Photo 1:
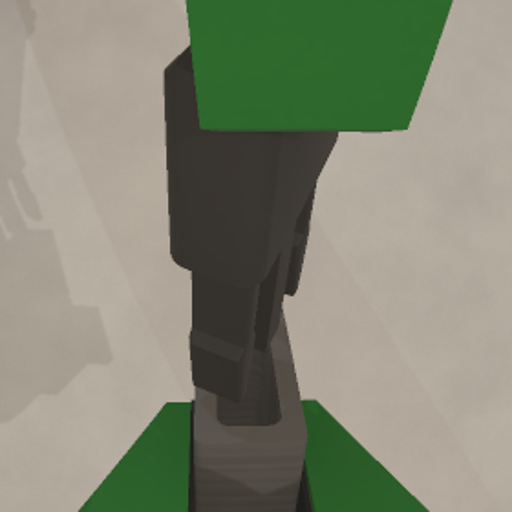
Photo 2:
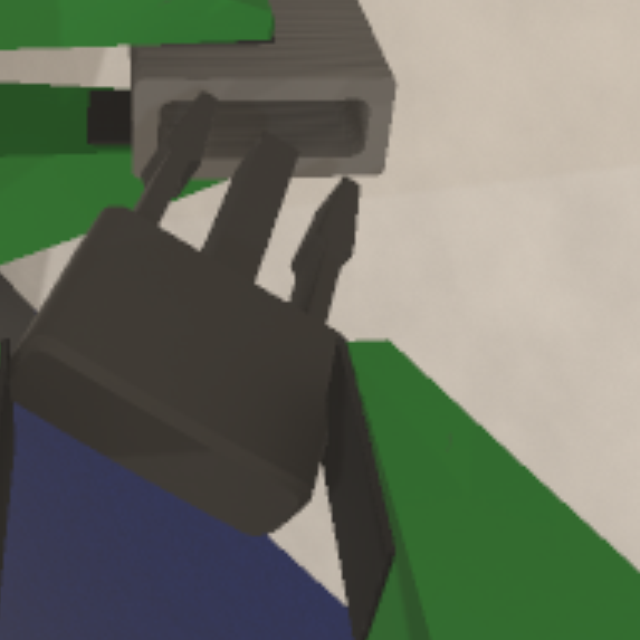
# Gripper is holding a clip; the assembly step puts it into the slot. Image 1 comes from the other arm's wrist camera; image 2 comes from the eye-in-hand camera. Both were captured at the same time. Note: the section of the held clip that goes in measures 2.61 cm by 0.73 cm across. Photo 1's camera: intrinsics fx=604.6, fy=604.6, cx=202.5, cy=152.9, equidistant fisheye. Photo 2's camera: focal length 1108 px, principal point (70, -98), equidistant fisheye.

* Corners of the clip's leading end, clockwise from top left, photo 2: (202, 89), (361, 185), (331, 223), (175, 130)
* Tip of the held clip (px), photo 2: (268, 158)
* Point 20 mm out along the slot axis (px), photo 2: (284, 220)

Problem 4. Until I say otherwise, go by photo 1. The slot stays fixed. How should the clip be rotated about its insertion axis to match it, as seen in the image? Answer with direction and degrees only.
counterclockwise 26 degrees

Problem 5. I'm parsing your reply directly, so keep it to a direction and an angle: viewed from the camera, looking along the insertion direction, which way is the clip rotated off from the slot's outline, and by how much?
clockwise 26°
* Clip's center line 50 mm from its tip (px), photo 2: (152, 445)
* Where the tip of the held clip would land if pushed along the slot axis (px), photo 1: (247, 363)
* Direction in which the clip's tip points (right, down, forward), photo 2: [0.35, -0.33, 0.88]
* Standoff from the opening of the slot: 6.0 mm
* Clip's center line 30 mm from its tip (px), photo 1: (265, 178)
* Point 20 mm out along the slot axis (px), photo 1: (249, 249)
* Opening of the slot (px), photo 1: (244, 362)
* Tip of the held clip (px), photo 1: (249, 332)
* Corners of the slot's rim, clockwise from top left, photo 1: (214, 312), (265, 311), (282, 425), (217, 426)

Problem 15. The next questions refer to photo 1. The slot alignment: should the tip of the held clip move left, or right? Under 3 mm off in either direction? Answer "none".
none

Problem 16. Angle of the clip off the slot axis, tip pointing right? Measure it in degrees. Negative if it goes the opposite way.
-2

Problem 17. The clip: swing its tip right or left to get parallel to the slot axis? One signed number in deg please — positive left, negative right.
-2
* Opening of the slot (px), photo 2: (264, 130)
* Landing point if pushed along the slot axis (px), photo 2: (262, 132)

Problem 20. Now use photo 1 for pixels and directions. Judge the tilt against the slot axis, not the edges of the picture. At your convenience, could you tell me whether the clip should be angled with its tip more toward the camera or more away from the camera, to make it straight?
Toward

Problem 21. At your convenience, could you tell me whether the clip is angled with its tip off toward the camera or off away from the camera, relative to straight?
Away

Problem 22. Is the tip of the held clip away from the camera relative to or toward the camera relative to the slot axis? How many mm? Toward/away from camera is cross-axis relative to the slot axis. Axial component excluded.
Toward, 0.1 mm

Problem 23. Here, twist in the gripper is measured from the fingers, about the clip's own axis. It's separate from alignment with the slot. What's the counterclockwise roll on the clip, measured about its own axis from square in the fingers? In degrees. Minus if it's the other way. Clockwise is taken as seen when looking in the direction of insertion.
-26

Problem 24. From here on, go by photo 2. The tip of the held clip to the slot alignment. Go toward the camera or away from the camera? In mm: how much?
Toward, 0.4 mm

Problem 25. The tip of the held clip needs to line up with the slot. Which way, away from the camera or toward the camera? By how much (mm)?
Toward, 0.4 mm
